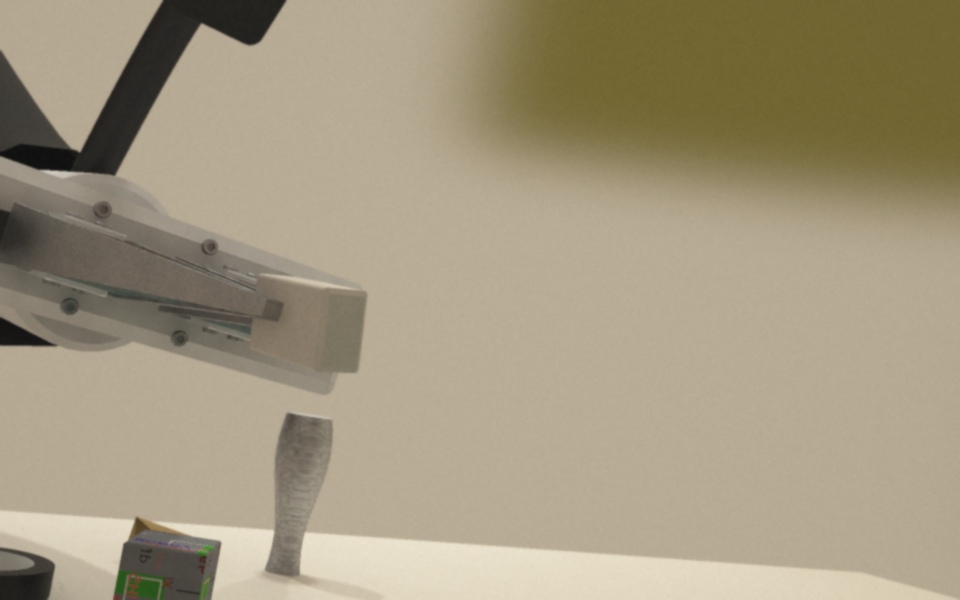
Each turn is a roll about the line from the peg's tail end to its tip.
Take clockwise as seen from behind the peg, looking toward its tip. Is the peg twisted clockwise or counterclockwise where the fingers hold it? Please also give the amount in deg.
13° clockwise

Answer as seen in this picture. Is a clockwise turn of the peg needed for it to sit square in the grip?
yes

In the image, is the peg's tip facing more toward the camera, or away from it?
toward
